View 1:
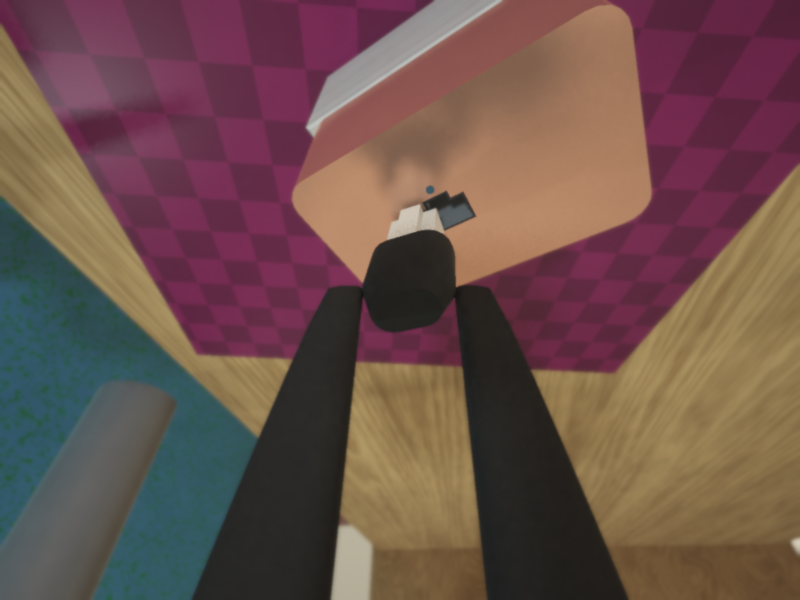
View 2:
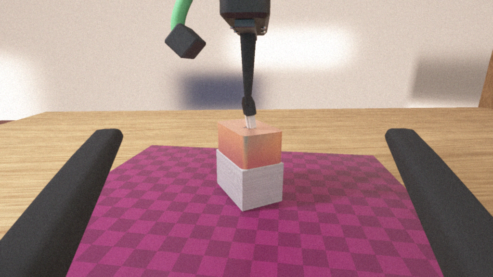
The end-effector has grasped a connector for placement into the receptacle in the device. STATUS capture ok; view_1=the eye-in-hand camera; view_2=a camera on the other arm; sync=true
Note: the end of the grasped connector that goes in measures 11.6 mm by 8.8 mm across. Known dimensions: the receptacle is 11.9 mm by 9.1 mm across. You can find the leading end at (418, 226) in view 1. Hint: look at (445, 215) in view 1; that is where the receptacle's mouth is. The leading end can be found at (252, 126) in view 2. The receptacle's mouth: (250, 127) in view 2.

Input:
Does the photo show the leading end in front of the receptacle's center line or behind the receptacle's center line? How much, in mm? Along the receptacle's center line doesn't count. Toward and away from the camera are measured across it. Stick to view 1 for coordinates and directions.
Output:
Behind, 1 mm

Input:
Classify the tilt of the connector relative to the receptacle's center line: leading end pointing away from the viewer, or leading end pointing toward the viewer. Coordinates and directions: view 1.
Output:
Away

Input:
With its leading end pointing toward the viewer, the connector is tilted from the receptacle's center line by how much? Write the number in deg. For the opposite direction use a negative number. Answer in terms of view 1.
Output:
-10

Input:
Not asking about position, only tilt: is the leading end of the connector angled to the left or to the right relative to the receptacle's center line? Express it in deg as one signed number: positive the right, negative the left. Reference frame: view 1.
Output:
4

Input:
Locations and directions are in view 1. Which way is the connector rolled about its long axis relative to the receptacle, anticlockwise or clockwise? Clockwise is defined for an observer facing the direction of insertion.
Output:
Clockwise
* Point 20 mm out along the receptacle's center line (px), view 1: (451, 270)
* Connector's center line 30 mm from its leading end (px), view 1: (406, 299)
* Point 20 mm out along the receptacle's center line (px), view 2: (250, 109)
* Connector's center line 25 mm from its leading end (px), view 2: (248, 105)
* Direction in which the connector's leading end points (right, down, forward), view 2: [0.16, 0.92, 0.35]
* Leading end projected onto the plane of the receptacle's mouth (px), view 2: (252, 128)
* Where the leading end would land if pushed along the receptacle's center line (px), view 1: (418, 221)

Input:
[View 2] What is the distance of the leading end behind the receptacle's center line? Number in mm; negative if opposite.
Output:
-7

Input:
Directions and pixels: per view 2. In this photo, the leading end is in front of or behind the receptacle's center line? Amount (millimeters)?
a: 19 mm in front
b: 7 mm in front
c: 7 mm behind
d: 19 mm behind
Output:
b
